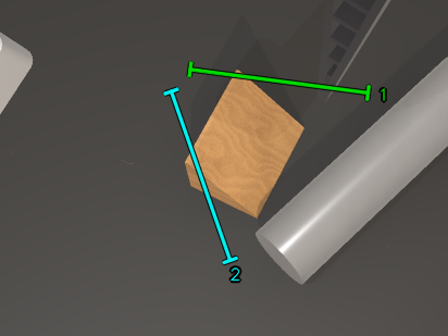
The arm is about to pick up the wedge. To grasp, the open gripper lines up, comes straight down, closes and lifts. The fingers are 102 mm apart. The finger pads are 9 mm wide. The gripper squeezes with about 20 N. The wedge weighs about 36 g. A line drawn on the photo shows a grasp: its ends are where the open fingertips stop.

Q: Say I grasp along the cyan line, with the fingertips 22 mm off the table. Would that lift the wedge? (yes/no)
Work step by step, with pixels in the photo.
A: Open fingertips: (171, 91) and (230, 260)
Way in: clear.
The fingers overlap it by 22 mm from their tips.
They meet a corner or a slope.
That's too steep for friction to hold.
Answer: no
